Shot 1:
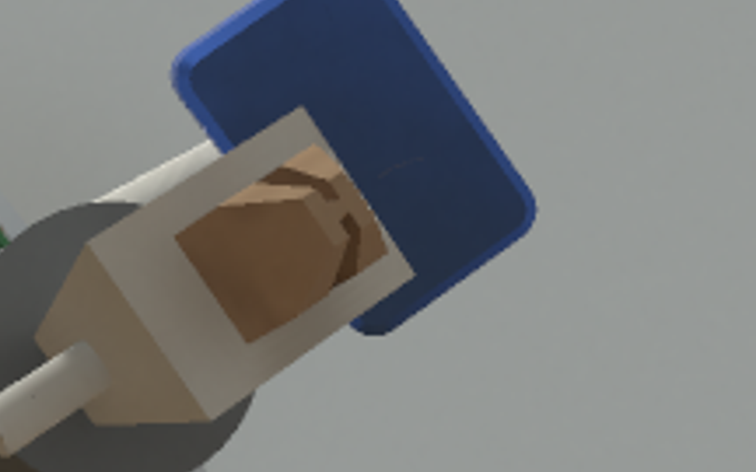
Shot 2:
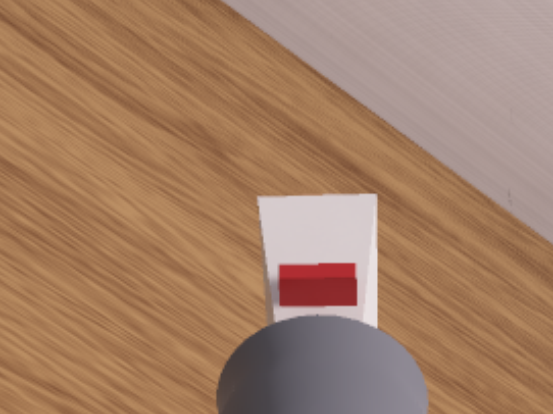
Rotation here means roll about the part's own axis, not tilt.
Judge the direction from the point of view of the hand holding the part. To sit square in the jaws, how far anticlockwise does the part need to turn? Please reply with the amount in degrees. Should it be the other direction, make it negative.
-4

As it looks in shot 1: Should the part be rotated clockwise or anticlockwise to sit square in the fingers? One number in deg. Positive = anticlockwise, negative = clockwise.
4

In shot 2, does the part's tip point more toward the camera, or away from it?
away
